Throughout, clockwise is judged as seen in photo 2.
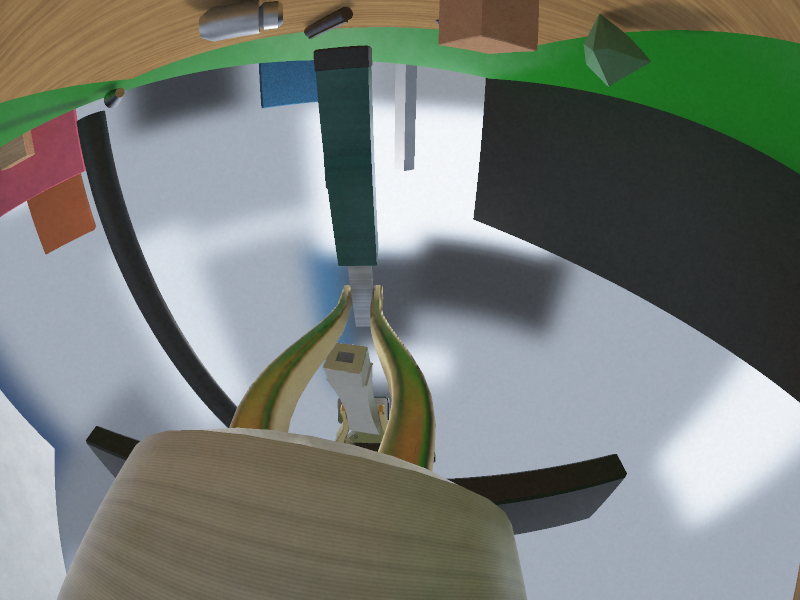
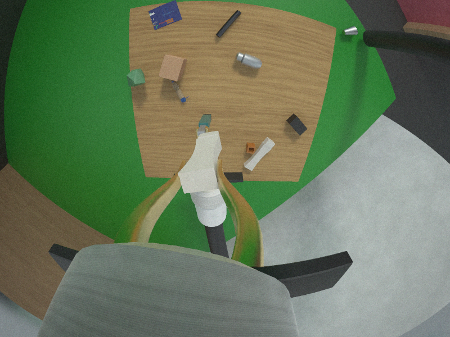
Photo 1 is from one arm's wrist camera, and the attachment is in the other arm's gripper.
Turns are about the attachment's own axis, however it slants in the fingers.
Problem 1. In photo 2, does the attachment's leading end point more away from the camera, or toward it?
Away
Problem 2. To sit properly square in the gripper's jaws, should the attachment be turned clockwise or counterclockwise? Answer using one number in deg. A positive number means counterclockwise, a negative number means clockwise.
-9
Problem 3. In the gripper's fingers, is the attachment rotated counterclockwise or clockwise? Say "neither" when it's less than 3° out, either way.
Counterclockwise
